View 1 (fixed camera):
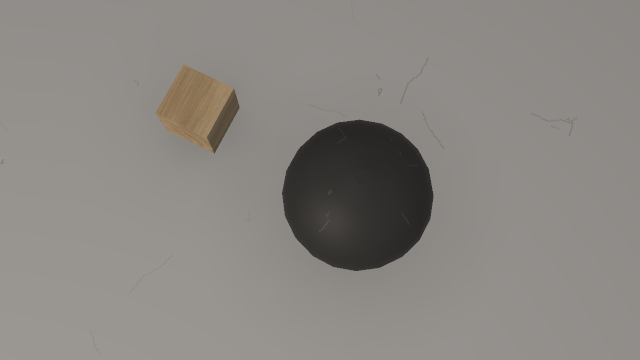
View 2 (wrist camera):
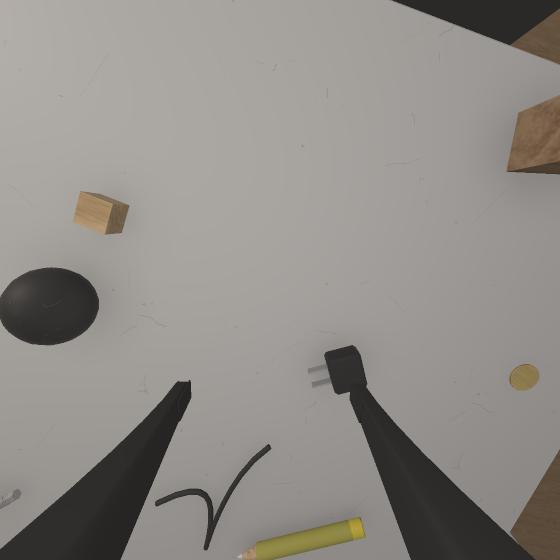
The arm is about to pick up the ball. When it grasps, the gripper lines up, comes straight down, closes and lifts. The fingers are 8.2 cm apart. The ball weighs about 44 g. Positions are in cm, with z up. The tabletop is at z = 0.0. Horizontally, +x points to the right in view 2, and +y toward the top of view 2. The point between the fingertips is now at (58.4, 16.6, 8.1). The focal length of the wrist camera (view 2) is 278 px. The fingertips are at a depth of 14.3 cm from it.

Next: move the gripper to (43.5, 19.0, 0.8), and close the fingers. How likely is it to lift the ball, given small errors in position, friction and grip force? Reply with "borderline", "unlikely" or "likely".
likely

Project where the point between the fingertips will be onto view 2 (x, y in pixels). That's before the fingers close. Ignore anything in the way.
(71, 303)

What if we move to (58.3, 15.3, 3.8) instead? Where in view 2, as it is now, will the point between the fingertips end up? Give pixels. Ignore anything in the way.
(269, 368)

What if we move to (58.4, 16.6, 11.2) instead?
(270, 434)

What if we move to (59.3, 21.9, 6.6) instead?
(287, 284)

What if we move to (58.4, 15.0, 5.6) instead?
(271, 387)
